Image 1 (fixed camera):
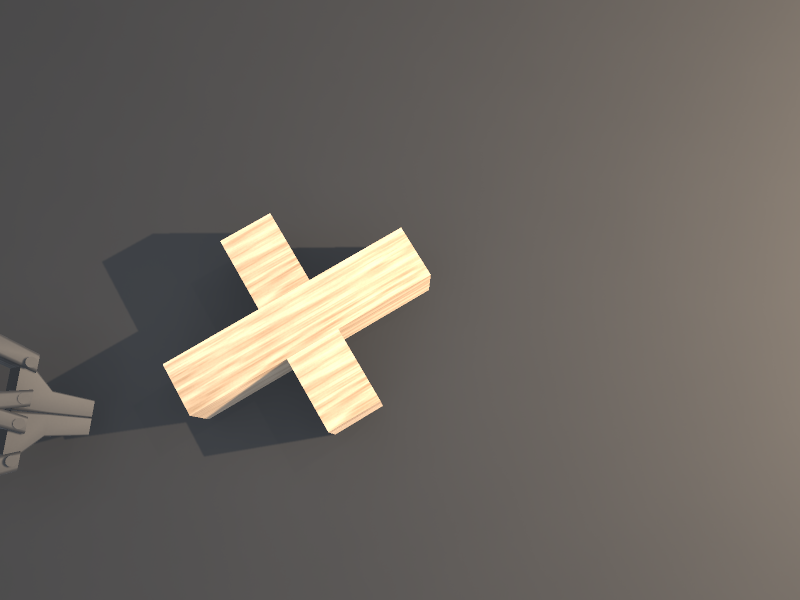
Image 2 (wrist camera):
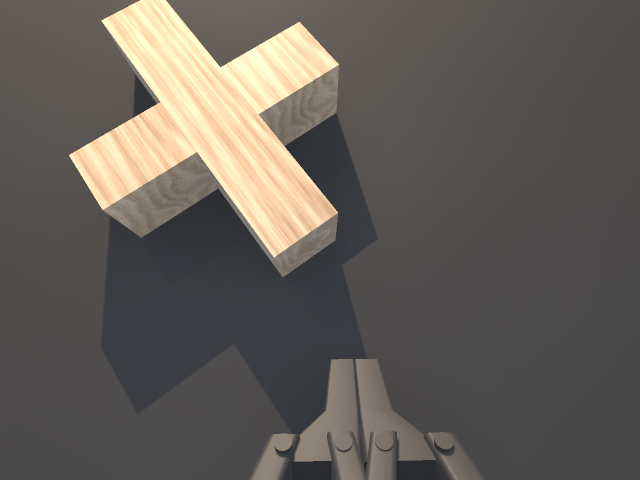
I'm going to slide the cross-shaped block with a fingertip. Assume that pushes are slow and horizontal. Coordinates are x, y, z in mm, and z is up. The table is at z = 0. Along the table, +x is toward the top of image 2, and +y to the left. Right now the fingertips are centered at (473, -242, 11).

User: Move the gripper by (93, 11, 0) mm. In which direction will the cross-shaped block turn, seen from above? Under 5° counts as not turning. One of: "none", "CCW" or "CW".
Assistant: CCW

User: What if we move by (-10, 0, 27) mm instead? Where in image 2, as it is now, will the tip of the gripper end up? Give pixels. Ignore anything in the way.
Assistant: (361, 428)

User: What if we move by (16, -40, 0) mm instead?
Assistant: (469, 331)
